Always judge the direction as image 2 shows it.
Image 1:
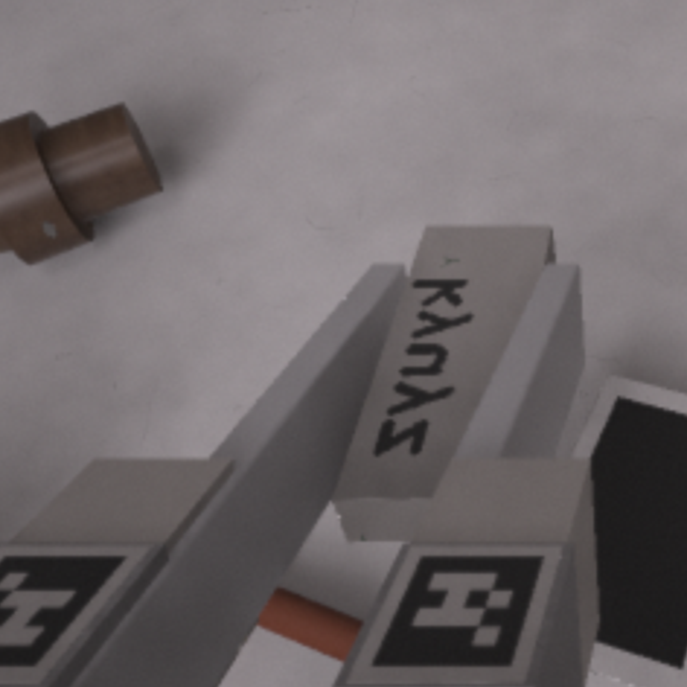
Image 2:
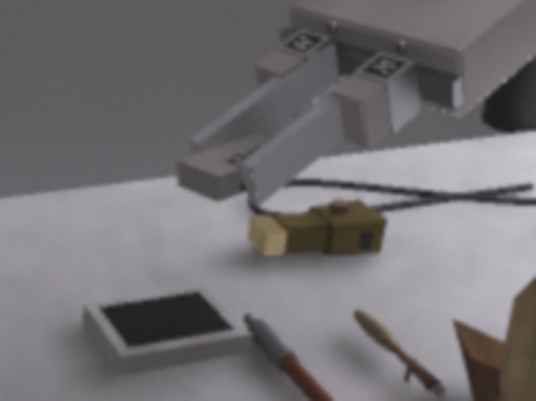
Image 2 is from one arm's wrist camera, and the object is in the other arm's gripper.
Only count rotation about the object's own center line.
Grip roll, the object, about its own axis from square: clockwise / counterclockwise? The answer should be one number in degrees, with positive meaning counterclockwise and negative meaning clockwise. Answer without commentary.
3
